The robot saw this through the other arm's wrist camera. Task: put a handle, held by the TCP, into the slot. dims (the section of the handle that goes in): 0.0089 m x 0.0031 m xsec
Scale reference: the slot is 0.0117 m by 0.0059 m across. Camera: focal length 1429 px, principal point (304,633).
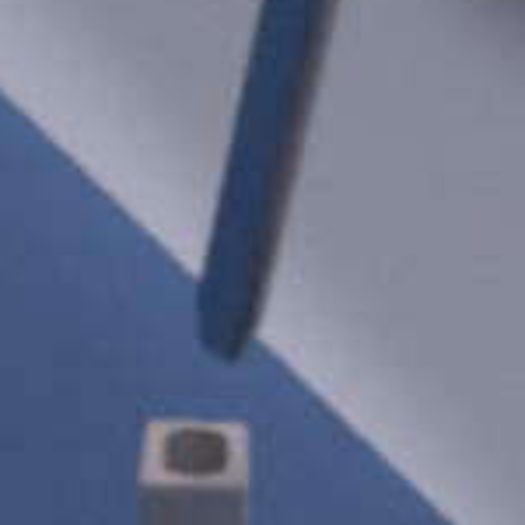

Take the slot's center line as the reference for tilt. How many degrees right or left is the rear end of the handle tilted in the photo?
12° right.

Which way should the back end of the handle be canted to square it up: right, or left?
It should be canted left.

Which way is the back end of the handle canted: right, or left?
It's canted right.

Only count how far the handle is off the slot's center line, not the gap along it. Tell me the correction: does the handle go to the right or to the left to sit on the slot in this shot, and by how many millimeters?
To the left, 2 millimeters

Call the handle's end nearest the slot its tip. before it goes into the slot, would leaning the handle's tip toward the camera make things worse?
yes

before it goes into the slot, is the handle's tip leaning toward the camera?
yes
